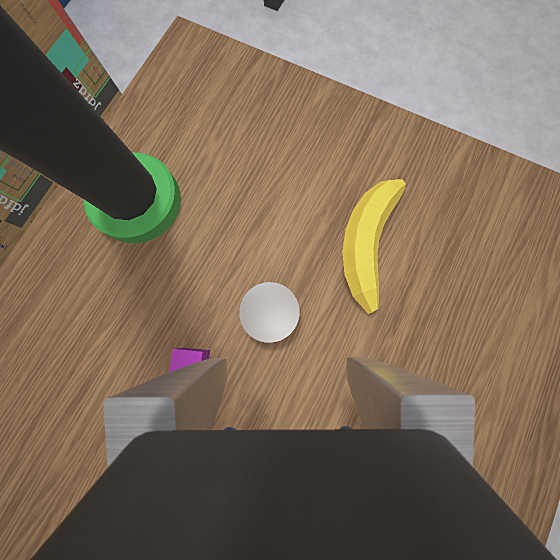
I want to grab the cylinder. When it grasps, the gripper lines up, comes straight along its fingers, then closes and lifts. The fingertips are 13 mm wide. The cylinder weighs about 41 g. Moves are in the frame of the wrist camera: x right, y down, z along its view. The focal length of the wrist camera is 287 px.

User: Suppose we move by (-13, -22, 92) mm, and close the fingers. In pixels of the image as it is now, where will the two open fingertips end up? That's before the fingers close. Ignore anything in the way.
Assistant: (231, 313) and (308, 312)

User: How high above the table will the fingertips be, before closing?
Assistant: 13 mm

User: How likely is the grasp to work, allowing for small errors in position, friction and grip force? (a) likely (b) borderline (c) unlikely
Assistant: a

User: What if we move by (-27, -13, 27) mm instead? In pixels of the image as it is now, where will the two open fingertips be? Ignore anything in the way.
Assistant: (194, 337) and (297, 336)

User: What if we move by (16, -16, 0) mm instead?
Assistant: (254, 341) and (374, 340)
